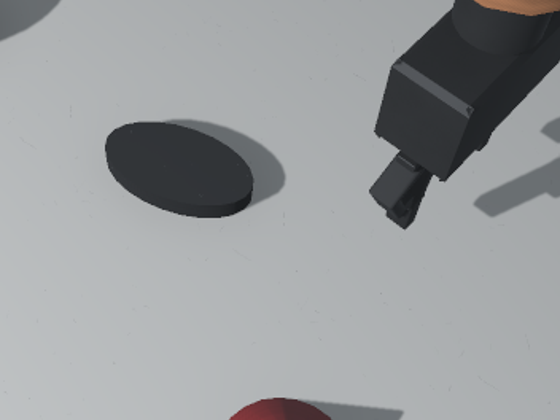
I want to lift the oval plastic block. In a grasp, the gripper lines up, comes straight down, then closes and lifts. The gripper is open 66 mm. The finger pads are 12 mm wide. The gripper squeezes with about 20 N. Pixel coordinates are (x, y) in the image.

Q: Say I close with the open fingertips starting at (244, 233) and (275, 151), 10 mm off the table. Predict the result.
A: A finger catches its edge, and pushes it aside.
